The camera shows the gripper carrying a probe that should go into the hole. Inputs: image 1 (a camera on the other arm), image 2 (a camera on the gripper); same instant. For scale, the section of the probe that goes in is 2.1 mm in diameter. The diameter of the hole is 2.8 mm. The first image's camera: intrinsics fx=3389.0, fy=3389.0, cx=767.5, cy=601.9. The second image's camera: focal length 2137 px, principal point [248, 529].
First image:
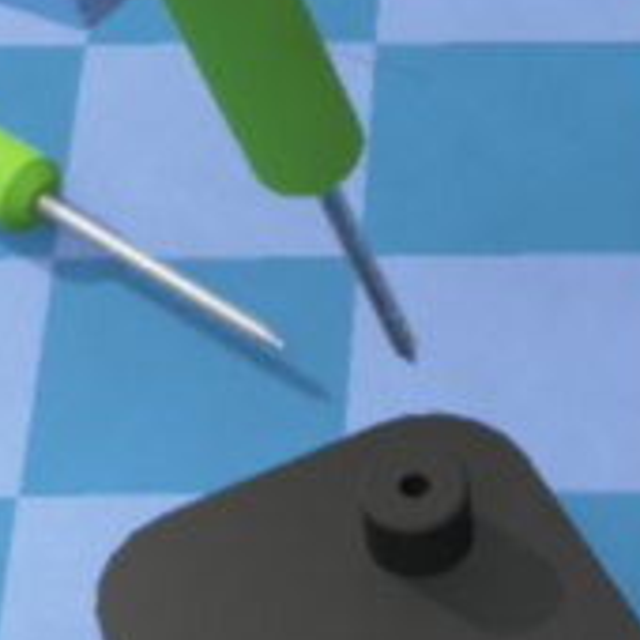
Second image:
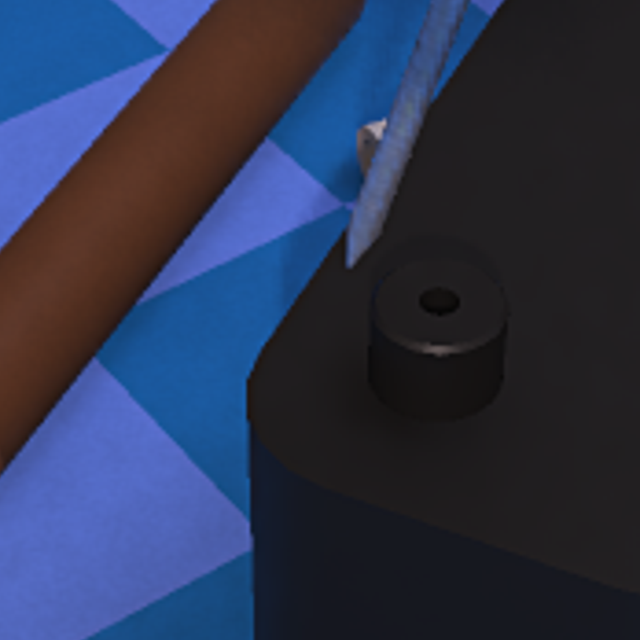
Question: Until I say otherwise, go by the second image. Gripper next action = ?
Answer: Tilt the probe's back end 15° left and 2° to the near side, pivoting on its tip. Shift the probe 6.0 mm right and 4.7 mm to the far side. Then slide it straight in.
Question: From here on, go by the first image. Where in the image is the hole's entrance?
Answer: [413, 485]
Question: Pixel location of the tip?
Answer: [413, 362]
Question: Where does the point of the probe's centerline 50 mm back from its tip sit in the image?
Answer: [256, 45]
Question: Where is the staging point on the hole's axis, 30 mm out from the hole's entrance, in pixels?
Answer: [384, 245]
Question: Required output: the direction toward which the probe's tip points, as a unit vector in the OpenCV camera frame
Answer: [0.13, 0.39, 0.91]
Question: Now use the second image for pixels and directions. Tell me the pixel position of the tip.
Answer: [349, 265]
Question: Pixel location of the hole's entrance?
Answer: [439, 301]
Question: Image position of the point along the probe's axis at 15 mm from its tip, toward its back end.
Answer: [420, 79]
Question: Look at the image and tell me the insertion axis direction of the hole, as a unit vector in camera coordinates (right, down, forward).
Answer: [0.02, 0.66, 0.75]
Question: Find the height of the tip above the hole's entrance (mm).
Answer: 7.1 mm
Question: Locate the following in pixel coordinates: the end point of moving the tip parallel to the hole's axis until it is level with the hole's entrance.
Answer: [348, 345]
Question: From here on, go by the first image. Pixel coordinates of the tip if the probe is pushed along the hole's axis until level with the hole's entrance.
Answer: [419, 416]
